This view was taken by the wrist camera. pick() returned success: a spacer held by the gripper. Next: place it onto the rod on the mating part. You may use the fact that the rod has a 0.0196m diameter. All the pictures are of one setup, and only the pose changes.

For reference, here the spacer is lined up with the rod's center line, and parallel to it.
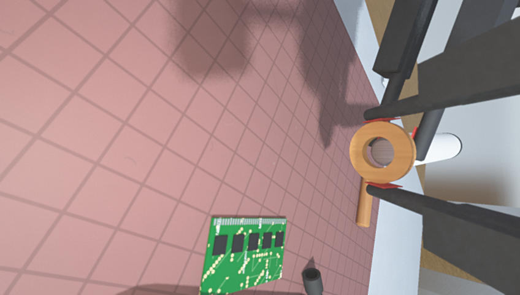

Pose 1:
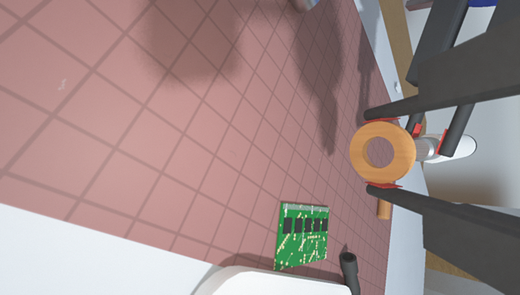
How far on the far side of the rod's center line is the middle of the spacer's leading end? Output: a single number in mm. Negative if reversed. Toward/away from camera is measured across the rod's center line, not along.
+3
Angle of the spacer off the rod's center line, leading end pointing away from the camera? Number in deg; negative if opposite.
-0.6

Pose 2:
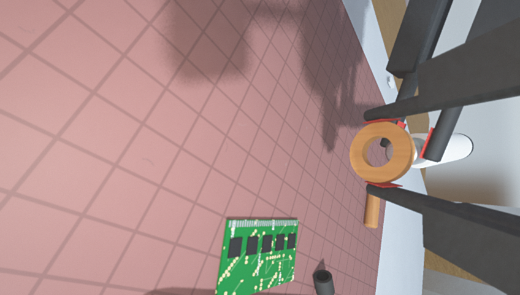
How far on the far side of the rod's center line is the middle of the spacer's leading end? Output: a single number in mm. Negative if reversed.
+7
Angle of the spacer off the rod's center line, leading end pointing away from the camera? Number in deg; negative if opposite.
-1.4

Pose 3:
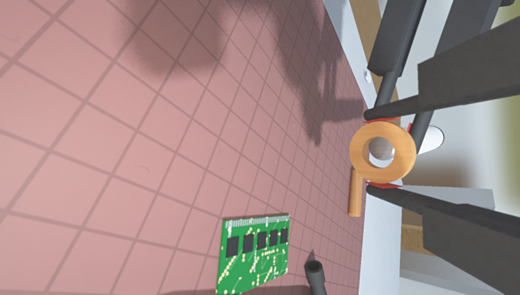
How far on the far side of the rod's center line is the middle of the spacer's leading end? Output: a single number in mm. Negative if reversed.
-4
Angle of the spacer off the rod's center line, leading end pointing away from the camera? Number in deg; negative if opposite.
-4.1

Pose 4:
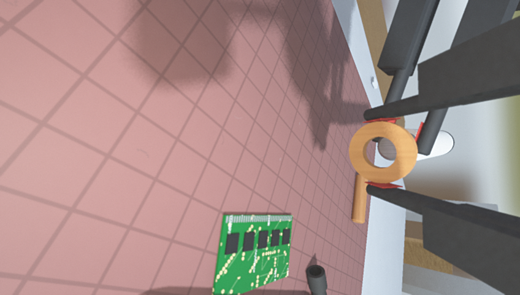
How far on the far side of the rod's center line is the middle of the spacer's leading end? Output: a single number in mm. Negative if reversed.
+3
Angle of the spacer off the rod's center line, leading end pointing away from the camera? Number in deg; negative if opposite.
+2.4

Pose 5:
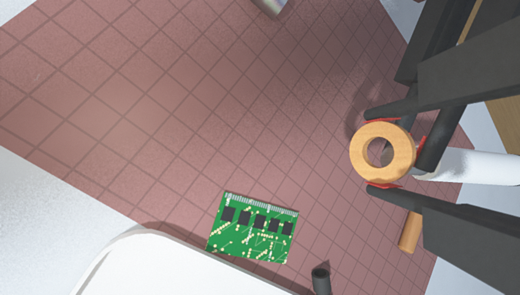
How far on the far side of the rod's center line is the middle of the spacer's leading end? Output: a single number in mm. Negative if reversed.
-1
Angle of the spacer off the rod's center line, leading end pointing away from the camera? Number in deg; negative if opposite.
+21.0

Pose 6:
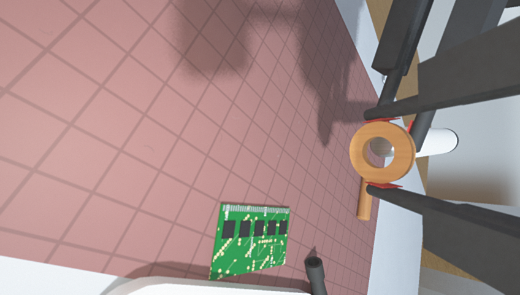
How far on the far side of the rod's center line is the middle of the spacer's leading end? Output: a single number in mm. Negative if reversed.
-5
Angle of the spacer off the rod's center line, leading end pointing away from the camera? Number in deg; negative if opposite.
0.0

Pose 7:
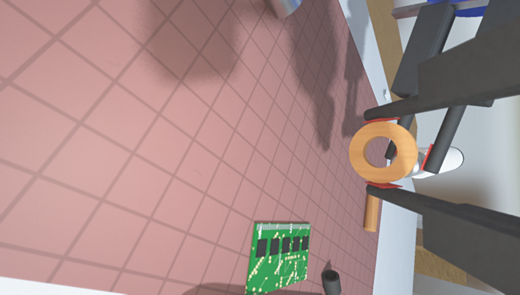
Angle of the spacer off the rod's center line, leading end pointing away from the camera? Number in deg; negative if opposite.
+7.5
